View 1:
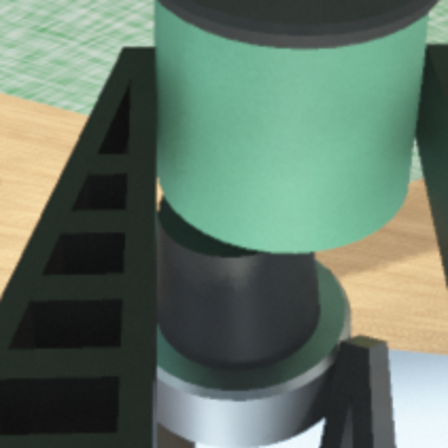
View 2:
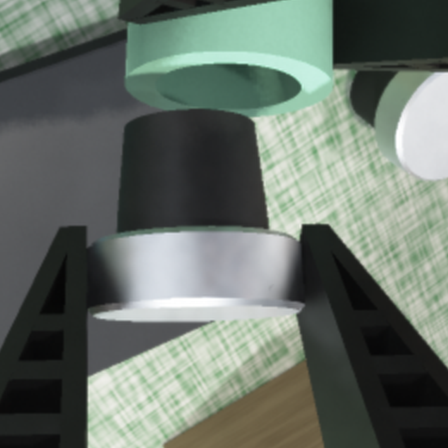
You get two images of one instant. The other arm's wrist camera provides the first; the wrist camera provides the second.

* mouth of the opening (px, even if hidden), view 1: (282, 166)
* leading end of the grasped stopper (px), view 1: (233, 206)
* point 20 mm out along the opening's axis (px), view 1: (277, 266)
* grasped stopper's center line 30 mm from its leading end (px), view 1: (240, 348)
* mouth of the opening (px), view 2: (227, 88)
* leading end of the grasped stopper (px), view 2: (189, 128)
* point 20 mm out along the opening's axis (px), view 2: (225, 193)
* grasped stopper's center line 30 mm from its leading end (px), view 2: (194, 295)
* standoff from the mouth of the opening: 8.7 mm
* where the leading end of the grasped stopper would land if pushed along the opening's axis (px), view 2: (190, 82)
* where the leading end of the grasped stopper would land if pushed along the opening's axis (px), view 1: (234, 162)

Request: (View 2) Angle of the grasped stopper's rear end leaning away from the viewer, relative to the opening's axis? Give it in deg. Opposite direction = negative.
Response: 0

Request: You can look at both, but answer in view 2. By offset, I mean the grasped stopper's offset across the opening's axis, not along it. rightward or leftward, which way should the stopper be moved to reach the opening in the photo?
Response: rightward

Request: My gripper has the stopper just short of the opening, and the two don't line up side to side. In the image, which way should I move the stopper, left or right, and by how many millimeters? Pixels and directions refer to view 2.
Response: Right, 6.8 mm

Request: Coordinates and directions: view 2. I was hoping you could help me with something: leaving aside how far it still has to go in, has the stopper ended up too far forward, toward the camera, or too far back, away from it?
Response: forward

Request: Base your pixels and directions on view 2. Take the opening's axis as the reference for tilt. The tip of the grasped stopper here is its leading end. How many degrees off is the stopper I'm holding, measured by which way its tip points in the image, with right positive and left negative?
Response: -4°

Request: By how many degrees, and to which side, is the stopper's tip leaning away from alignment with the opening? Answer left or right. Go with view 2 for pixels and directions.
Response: 4 degrees, left

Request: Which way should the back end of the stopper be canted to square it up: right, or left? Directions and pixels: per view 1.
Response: It should be canted left.

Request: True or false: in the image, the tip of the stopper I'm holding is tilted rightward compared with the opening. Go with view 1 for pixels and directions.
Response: False
